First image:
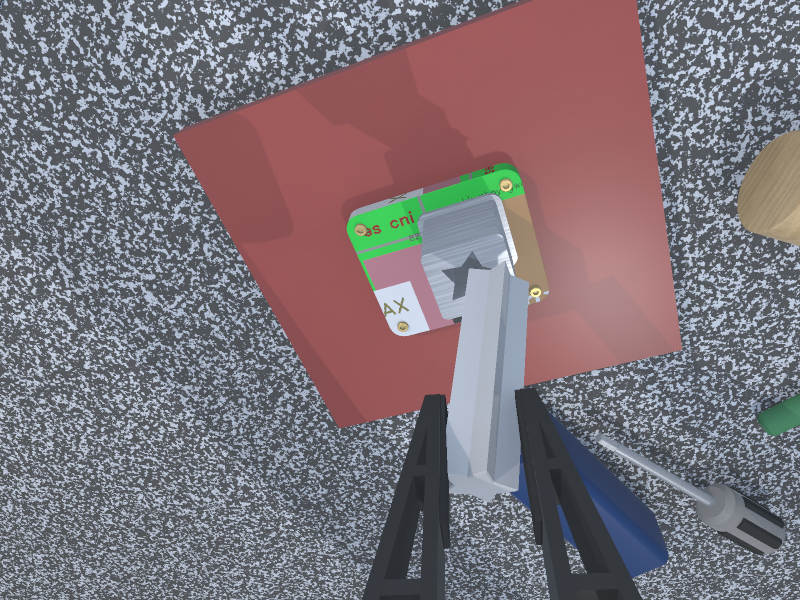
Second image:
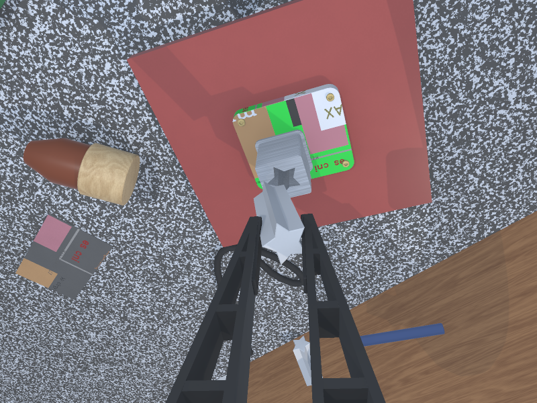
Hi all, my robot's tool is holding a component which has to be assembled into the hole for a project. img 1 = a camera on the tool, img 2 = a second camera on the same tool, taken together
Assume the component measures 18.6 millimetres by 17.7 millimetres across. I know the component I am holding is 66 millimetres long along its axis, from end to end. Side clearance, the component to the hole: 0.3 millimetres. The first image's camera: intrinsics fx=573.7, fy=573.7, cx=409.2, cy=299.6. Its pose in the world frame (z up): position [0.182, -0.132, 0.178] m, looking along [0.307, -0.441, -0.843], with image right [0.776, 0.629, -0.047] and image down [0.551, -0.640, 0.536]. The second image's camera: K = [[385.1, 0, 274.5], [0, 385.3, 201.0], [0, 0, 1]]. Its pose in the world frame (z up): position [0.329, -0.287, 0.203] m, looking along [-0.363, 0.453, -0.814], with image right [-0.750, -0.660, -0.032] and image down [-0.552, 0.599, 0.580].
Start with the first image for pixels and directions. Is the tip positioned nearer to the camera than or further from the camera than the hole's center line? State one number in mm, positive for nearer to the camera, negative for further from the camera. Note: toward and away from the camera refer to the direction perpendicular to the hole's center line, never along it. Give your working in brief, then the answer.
The first image: tip at [496, 280], hole at [471, 278]
The second image: tip at [270, 196], hole at [283, 179]
Let g be the gap along the axis, d the offset away from the first image's camera, and s the offset to the right in the first image
s ≈ 7.7 mm
In the first image it looks 1.3 mm out along the axis: 0.51 g + 0.86 d - 0.03 s = 1.3
In the second image it looks 9.2 mm out along the axis: 0.53 g - 0.84 d + 0.12 s = 9.2
Solving: g = 9.5 mm, d = -3.9 mm
So: 3.9

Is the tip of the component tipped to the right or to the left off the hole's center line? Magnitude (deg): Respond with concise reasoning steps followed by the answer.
Tip at [496, 280]
50 mm back along its center line: [481, 427]
If it were straight, that would be at [513, 389]
The difference has a component of 36.3 px to the left
At about 4.16 px/mm, that's 36.3 / 4.16 = 8.7 mm
Its tail end leans asin(8.7 / 50) = 10° that way, so its tip points to the right
So: 10 degrees right

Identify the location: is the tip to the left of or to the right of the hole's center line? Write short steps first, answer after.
Tip at [496, 280], hole at [471, 278]
Gap along the axis ≈ 9.5 mm
Pushed straight in, it lands at [494, 265]
Its miss has a component of 24.1 px to the right
Scale that way ≈ 3.12 px/mm
Offset = 24.1 / 3.12 = 7.7 mm
So: right

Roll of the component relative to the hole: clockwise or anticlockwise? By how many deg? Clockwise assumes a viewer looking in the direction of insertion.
12 degrees clockwise

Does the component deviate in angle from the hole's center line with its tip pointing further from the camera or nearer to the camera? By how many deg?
17 degrees nearer

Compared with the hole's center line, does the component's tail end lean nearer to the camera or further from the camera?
further
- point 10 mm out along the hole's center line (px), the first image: [472, 295]
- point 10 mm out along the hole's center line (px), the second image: [283, 189]
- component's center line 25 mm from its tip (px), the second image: [275, 210]
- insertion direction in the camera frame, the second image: [0.03, -0.58, 0.81]
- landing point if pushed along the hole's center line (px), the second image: [271, 186]
